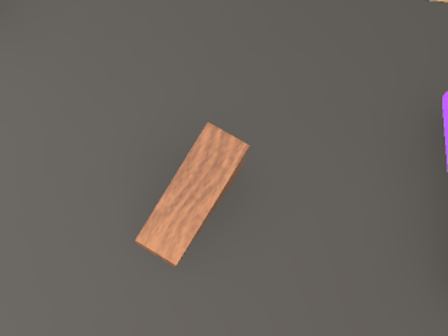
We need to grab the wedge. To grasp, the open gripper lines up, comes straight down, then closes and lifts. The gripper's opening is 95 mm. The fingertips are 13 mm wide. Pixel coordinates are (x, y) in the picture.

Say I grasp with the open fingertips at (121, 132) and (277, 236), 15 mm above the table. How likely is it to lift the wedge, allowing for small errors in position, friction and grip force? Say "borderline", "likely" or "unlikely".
likely
